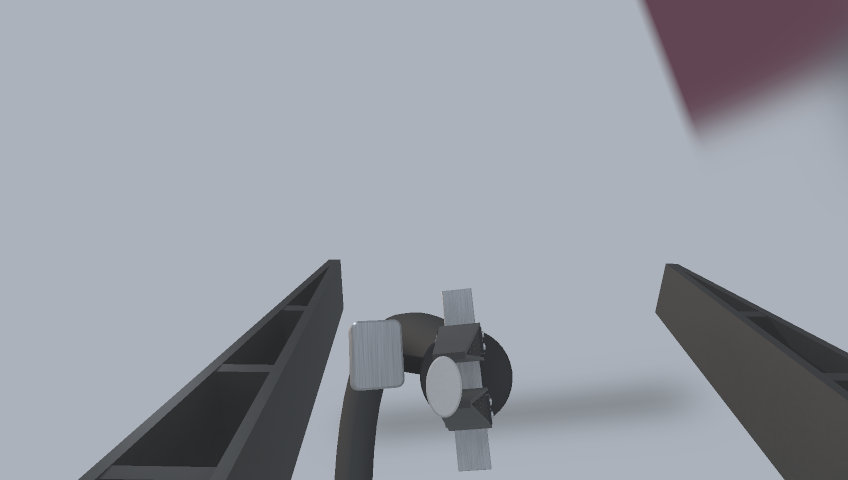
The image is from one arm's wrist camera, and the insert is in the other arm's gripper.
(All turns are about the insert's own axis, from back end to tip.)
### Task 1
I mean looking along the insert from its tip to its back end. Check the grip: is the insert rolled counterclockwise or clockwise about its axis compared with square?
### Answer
clockwise
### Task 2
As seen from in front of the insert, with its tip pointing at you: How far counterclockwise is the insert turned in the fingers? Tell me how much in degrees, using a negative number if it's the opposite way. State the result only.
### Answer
-4
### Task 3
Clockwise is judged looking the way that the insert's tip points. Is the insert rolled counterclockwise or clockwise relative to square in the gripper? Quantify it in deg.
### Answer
4° counterclockwise
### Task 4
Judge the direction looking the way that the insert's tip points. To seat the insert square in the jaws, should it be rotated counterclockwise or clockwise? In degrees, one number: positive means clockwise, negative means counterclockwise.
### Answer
4
